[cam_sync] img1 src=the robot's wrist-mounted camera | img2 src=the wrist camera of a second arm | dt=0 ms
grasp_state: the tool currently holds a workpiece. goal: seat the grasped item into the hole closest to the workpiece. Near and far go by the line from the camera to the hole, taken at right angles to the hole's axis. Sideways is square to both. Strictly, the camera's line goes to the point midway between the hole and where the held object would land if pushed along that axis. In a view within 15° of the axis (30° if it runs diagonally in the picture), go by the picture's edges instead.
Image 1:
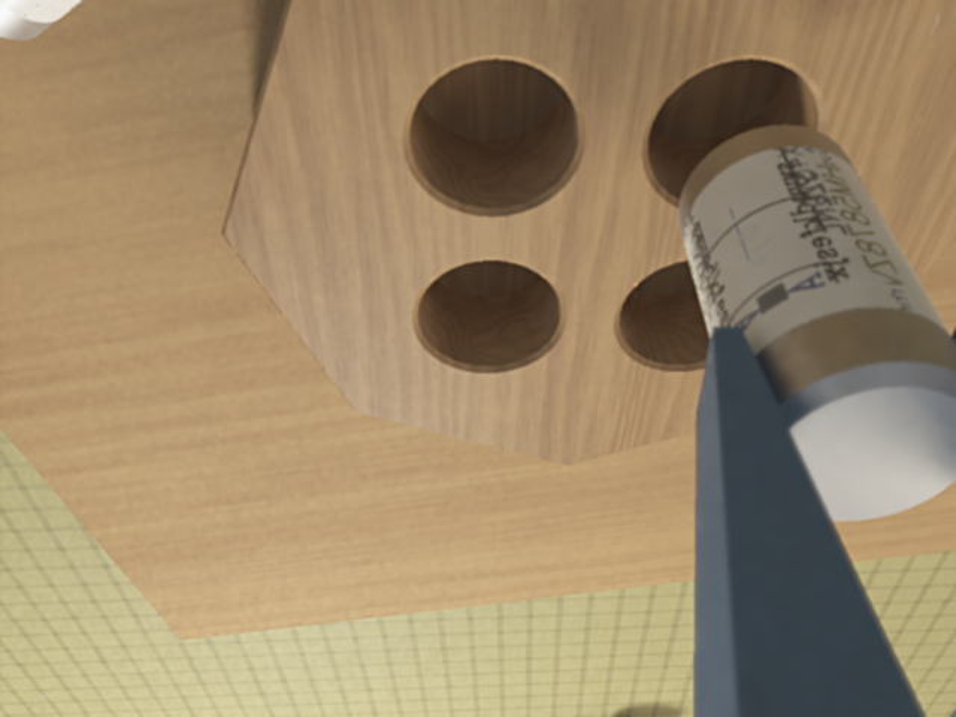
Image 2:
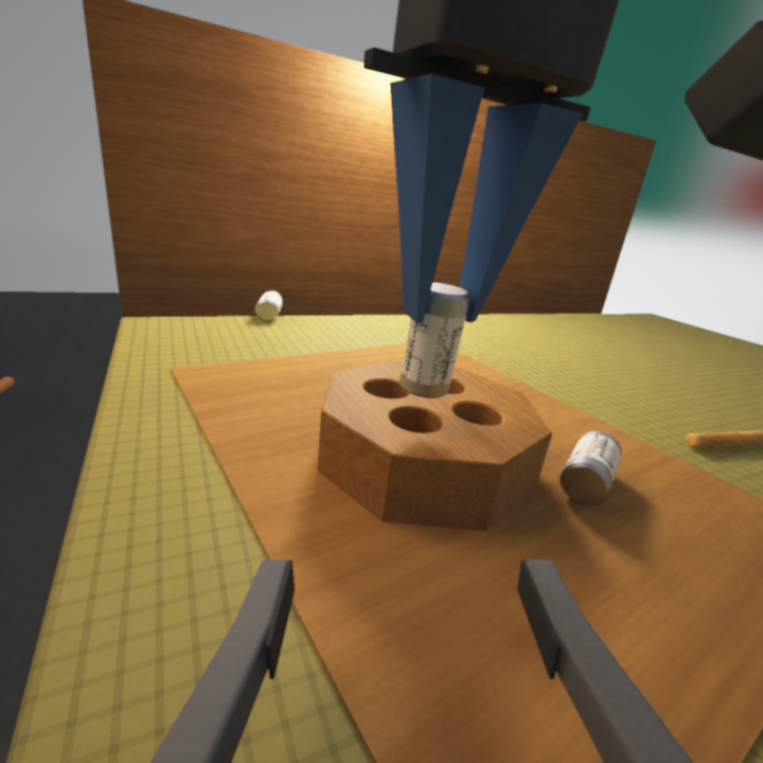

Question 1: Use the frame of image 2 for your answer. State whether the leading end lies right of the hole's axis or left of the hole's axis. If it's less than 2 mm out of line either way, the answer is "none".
none

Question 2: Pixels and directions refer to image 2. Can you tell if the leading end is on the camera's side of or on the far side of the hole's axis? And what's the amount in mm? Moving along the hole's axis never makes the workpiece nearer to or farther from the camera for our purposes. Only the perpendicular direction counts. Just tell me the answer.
camera's side, 1.8 mm

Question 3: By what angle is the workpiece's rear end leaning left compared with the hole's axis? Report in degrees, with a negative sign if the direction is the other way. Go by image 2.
-2
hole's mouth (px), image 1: (733, 141)
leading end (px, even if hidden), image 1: (762, 196)
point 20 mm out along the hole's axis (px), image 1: (759, 204)
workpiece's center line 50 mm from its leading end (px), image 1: (852, 412)
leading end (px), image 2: (423, 388)
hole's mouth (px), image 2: (416, 418)
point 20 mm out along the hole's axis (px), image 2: (421, 388)
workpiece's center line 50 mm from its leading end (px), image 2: (441, 303)
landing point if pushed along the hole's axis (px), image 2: (418, 420)
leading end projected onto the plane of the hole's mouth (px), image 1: (734, 130)
